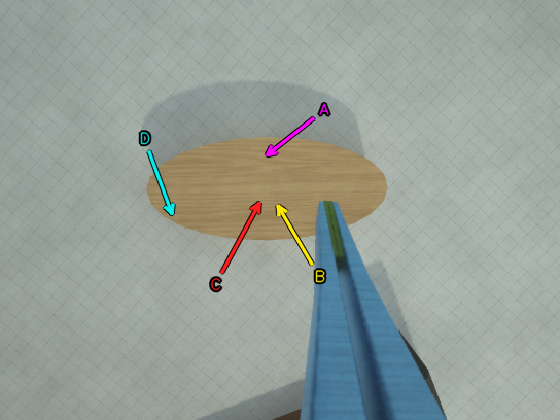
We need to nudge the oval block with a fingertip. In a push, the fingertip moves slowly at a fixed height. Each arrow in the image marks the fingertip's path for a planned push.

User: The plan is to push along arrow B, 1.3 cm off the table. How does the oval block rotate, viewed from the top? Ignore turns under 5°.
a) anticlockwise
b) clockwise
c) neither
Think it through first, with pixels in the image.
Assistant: The push goes from (311, 263) to (278, 206).
In the image, it goes mostly up.
The center of mass is at (268, 187).
The push's line passes through the center of mass.
Pushing up, through the center of mass, slides it with almost no turn.
Answer: c
